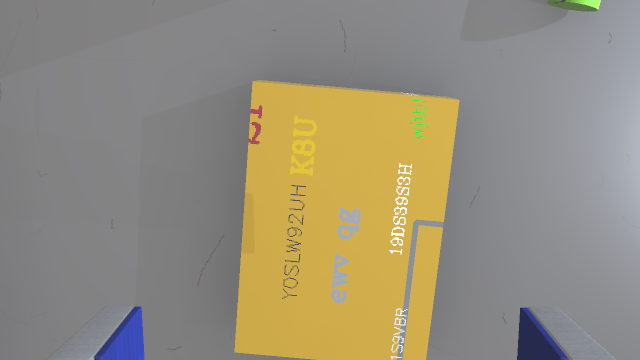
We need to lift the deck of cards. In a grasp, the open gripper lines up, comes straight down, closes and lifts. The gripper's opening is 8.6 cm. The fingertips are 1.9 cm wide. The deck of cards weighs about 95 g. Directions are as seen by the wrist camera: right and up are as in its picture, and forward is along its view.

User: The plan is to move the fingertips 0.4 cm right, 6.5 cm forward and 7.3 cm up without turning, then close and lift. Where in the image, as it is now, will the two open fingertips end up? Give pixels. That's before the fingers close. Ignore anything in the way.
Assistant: (209, 78) and (465, 77)

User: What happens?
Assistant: It's held firmly, and lifts cleanly.

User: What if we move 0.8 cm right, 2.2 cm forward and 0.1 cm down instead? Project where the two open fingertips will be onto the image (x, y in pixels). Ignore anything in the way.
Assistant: (198, 324) and (521, 325)

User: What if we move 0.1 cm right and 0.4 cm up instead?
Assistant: (147, 327) and (520, 329)

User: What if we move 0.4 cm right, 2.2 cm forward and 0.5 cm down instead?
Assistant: (181, 342) and (504, 343)

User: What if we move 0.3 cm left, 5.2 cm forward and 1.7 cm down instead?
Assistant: (182, 354) and (454, 355)
